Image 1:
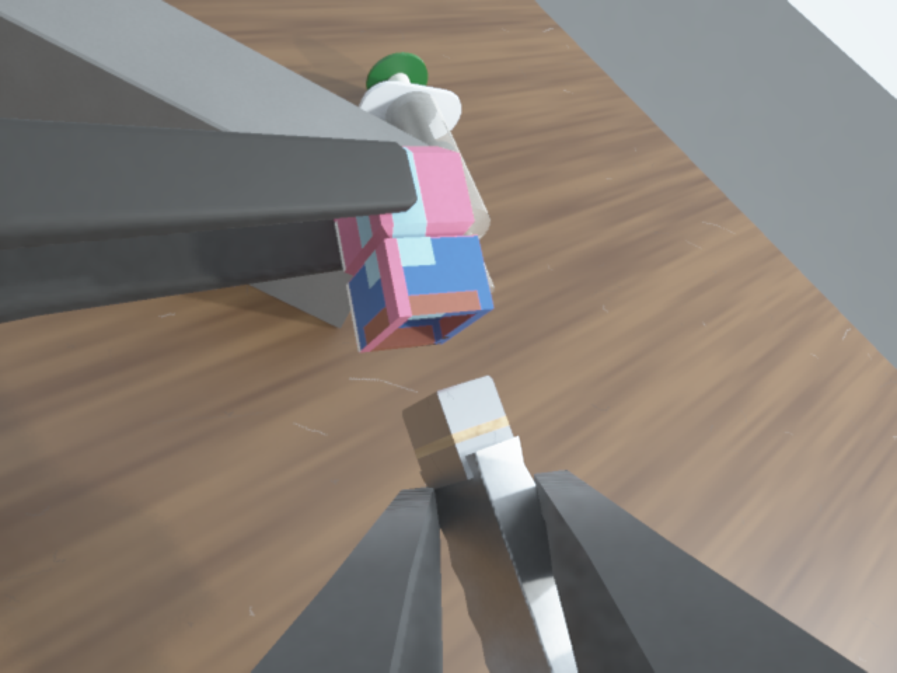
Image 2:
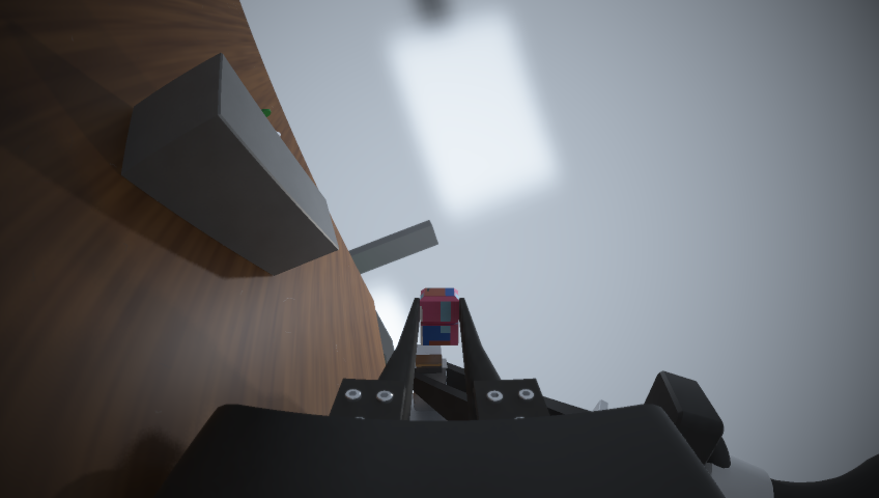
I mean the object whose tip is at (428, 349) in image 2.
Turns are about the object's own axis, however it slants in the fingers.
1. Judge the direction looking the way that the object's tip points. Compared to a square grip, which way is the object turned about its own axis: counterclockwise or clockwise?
Clockwise

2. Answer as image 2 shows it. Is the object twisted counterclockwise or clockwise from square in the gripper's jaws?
Counterclockwise

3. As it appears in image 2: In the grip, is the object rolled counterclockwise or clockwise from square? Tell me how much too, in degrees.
Counterclockwise, 29 degrees

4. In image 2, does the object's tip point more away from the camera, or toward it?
Toward

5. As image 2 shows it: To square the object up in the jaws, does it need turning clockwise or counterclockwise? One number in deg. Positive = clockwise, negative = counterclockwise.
29
